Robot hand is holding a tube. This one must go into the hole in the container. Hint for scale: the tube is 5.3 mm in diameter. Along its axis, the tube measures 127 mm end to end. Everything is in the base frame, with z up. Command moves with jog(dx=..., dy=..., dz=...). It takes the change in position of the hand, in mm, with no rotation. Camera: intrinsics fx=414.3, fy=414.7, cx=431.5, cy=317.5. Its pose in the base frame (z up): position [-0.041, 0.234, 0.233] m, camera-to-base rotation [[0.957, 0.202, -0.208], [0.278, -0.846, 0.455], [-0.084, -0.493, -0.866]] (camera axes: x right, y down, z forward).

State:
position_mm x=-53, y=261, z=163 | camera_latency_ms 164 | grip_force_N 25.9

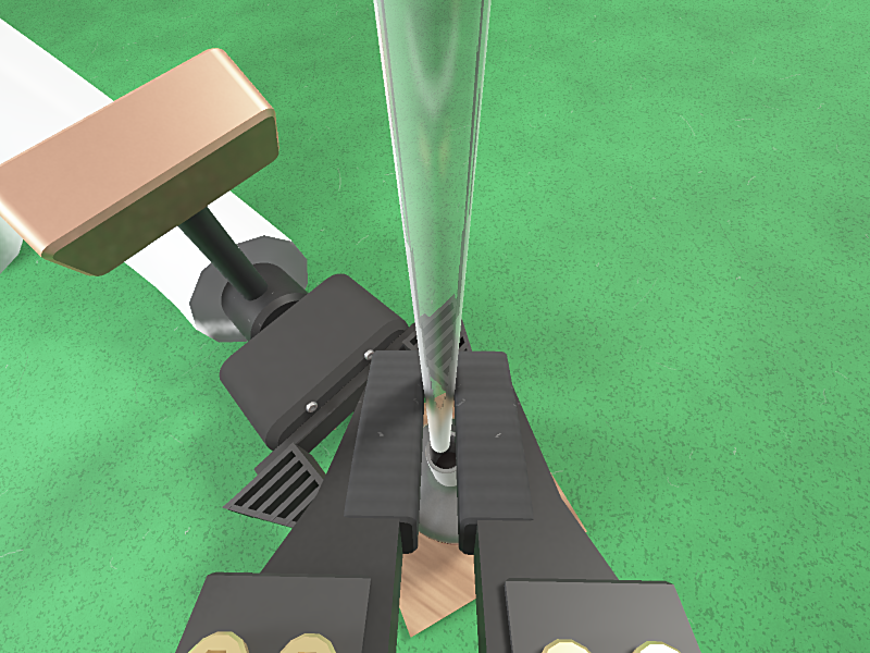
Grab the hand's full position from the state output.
x=-53, y=261, z=163
